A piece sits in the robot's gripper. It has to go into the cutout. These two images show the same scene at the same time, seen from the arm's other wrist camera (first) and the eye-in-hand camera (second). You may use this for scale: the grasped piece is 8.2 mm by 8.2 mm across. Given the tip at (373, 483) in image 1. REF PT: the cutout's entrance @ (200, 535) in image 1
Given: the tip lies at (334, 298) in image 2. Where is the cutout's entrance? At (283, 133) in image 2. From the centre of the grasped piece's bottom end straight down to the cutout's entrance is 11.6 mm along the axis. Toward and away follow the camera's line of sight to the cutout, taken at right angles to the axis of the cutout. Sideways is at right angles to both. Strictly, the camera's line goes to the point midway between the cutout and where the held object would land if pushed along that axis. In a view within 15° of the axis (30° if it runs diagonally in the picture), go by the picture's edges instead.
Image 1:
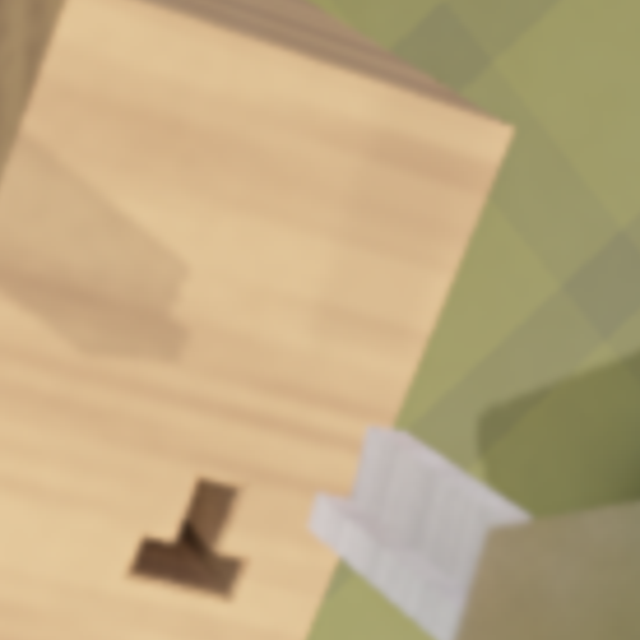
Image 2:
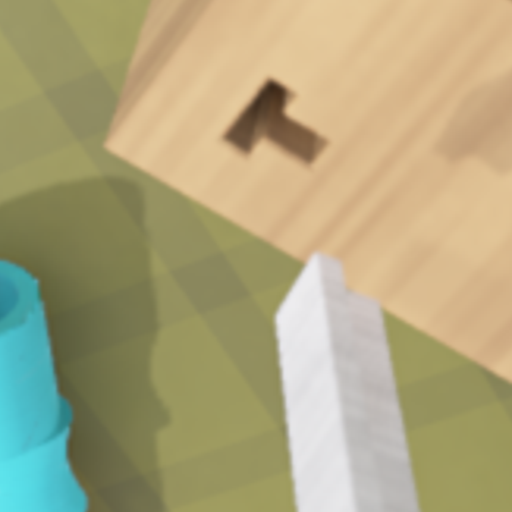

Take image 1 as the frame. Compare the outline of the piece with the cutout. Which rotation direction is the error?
Counterclockwise

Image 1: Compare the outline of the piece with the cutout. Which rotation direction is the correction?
Clockwise

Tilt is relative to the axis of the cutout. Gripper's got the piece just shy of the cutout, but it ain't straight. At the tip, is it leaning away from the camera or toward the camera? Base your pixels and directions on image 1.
Away

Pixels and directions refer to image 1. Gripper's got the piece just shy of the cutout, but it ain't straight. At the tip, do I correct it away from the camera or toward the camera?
Toward

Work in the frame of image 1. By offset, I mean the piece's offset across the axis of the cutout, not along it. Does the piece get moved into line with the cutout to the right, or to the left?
left

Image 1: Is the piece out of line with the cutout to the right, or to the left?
right
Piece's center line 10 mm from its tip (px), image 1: (419, 517)
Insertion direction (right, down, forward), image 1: [-0.34, -0.36, 0.87]
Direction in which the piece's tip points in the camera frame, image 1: [-0.28, -0.22, 0.93]
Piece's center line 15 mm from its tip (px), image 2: (350, 400)
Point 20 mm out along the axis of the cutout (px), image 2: (261, 258)
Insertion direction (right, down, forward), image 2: [0.03, -0.59, 0.81]
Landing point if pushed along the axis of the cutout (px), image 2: (342, 225)
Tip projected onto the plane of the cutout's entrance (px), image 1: (316, 425)
